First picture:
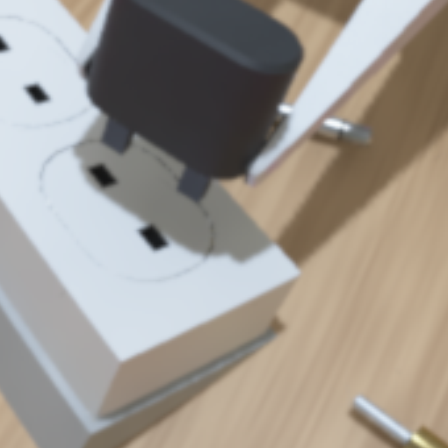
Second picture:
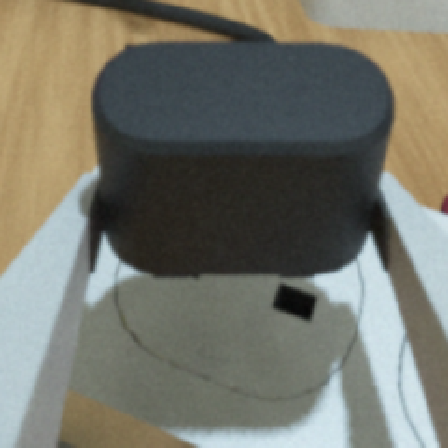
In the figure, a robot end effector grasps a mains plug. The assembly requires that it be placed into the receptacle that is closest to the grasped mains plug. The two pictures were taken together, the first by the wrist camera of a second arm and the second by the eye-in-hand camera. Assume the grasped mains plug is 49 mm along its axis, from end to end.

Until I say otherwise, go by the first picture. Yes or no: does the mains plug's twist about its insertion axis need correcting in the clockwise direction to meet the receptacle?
Yes

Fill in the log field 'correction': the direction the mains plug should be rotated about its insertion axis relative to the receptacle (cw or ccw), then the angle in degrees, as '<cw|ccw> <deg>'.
cw 22

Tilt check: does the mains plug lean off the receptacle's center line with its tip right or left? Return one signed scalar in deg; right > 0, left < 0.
1

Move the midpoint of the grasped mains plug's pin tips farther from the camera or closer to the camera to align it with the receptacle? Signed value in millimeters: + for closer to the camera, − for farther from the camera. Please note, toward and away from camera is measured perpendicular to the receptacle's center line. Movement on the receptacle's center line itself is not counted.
3.2

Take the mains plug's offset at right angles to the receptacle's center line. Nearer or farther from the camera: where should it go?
nearer

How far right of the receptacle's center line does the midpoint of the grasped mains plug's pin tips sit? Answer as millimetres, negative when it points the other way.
2.4

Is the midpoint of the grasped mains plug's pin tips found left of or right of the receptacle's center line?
right

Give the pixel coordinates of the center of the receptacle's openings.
[127, 206]

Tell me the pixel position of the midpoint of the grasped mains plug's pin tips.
[151, 169]

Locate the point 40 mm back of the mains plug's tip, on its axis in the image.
[200, 40]

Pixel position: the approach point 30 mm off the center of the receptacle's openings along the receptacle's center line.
[161, 117]

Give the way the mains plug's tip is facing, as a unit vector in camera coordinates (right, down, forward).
[-0.28, 0.76, 0.58]

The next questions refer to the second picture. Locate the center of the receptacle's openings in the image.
[239, 280]

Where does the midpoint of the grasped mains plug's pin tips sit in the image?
[233, 268]

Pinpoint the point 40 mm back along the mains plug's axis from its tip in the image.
[241, 127]

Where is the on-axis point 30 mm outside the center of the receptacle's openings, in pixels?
[243, 189]

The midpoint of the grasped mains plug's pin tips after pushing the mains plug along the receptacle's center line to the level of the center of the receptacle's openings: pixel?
[232, 300]

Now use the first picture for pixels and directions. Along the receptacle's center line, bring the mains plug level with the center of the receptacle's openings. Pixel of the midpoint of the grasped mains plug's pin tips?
[139, 201]
